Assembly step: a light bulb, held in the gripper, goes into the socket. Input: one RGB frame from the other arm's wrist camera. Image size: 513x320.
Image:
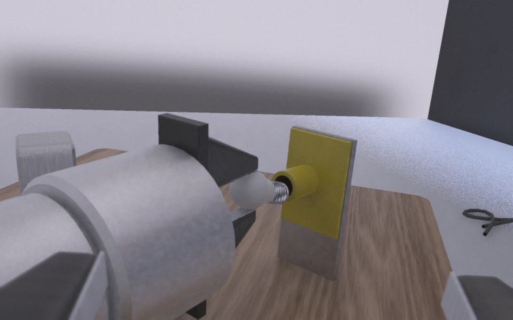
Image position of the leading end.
(280, 193)
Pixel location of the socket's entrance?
(283, 186)
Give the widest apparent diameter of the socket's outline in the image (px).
23 px
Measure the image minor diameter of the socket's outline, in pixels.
18 px
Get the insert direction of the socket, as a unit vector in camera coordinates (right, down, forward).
[0.63, -0.14, 0.76]
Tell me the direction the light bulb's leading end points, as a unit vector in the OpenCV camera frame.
[0.65, 0.14, 0.75]
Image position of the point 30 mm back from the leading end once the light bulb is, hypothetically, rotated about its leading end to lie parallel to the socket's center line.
(243, 205)
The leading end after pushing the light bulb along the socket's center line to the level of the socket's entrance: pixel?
(284, 192)
